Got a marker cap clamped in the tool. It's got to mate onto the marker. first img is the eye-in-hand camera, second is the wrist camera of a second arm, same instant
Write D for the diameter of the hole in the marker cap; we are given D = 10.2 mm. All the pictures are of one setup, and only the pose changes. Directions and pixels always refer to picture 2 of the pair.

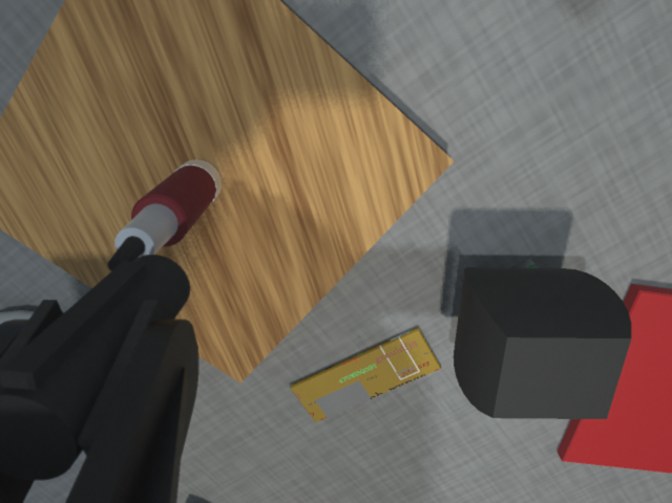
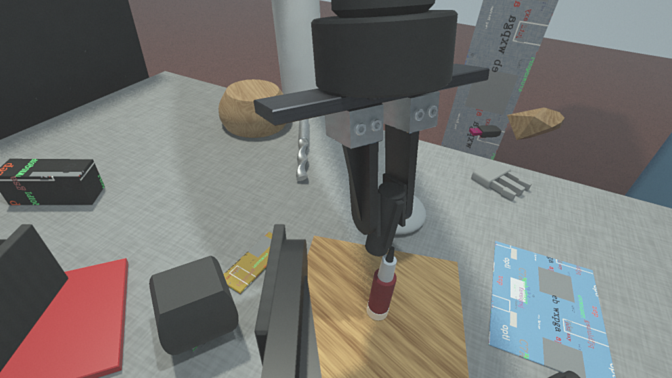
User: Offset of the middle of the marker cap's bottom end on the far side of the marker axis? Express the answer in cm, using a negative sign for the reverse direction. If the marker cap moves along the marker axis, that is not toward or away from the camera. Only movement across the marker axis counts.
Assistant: -0.36

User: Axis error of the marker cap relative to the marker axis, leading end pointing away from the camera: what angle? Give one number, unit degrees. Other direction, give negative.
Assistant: -1
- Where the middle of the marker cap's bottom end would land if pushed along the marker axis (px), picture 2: [376, 248]

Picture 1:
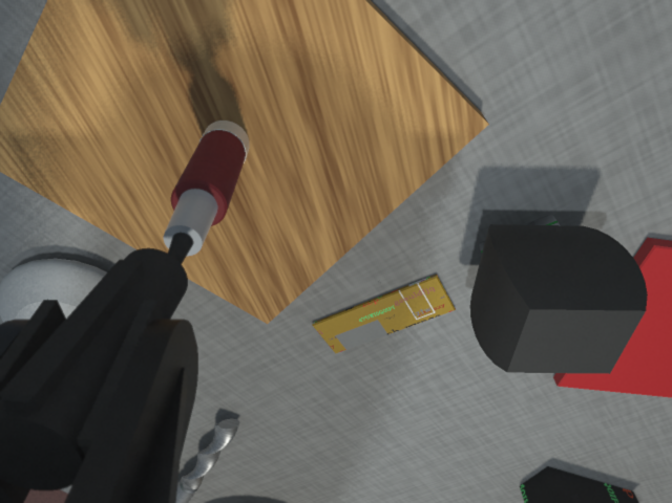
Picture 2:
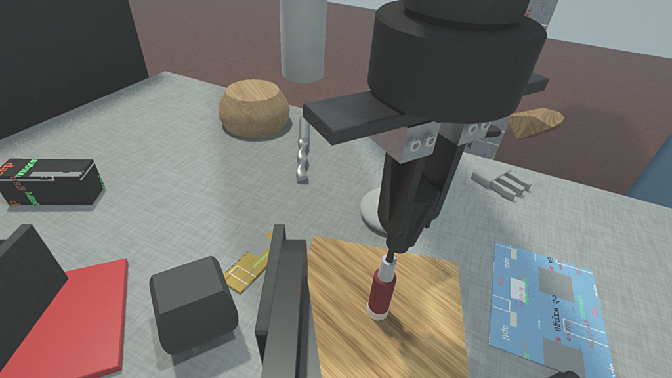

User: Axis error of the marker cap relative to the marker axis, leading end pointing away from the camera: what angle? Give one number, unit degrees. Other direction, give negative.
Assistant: 4
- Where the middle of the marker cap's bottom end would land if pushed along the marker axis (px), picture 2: [395, 248]

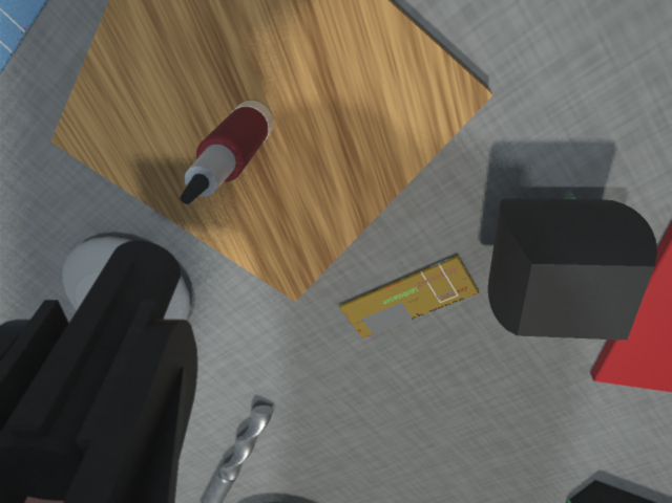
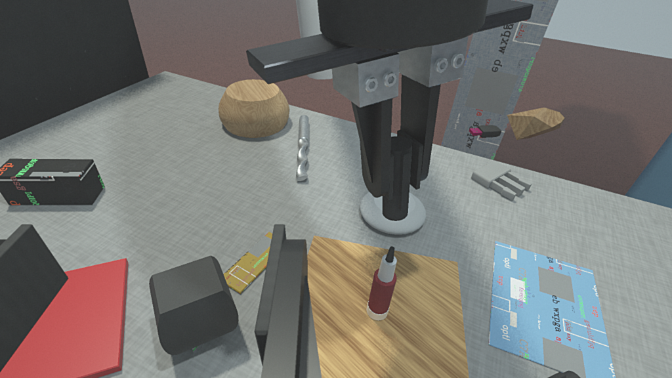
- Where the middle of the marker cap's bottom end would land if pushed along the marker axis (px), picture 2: [387, 247]
